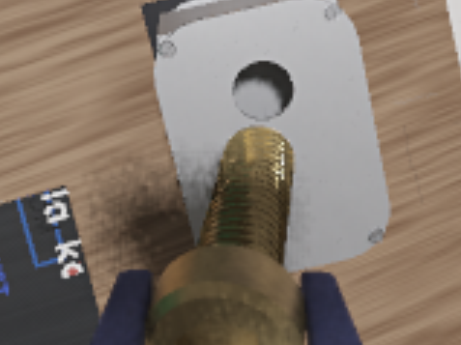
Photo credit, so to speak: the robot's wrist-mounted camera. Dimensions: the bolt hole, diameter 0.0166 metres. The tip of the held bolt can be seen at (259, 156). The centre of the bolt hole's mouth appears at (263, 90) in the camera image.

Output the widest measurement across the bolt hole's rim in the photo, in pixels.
62
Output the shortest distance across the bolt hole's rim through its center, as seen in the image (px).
59
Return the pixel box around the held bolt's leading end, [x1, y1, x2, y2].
[226, 126, 292, 185]
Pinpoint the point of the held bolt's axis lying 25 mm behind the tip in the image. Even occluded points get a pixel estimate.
(247, 218)
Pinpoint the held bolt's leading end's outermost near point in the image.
(249, 127)
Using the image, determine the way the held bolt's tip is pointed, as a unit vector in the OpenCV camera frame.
[0.14, -0.39, 0.91]
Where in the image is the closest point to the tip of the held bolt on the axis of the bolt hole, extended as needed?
(282, 145)
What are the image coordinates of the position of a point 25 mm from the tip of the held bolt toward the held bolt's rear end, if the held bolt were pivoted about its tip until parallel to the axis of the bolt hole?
(270, 200)
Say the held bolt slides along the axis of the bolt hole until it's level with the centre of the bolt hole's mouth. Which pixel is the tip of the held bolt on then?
(244, 100)
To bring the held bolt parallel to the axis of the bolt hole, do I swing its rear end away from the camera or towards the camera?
towards
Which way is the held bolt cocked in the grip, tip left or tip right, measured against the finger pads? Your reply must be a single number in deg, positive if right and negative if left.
7
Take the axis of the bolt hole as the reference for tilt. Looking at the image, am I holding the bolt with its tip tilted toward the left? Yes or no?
No
